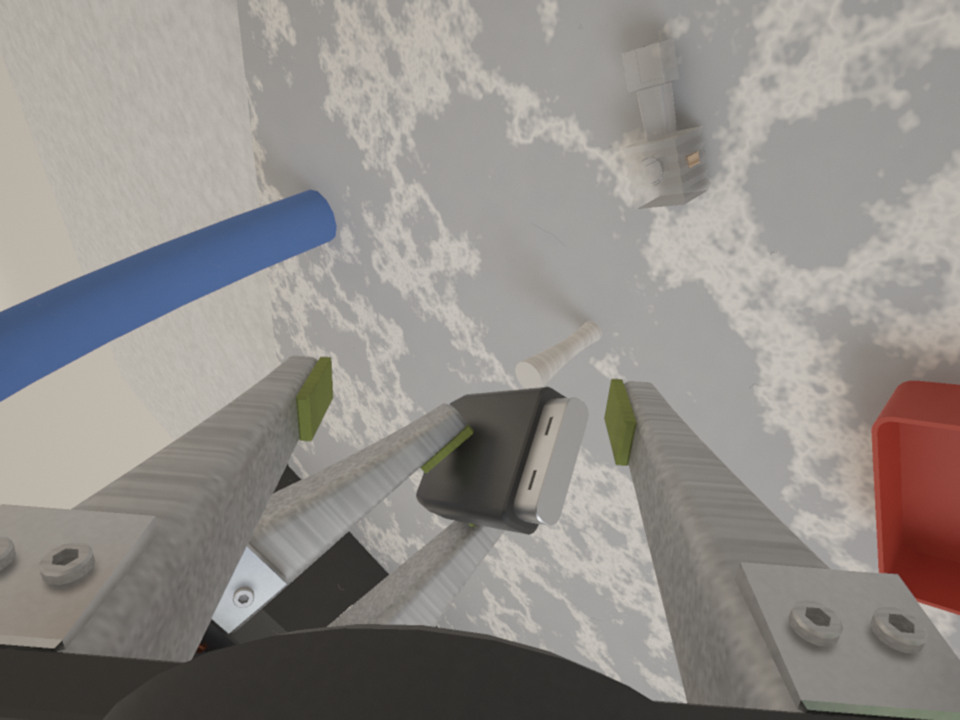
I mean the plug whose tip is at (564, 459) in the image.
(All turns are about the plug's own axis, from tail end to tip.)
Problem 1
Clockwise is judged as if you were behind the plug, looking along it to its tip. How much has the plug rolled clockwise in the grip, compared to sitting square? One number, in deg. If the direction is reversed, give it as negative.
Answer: 22
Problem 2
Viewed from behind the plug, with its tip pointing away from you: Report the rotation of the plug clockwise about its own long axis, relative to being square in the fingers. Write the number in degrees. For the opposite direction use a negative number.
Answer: 22
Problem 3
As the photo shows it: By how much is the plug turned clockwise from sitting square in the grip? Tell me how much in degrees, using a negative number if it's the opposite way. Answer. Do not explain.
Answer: -22
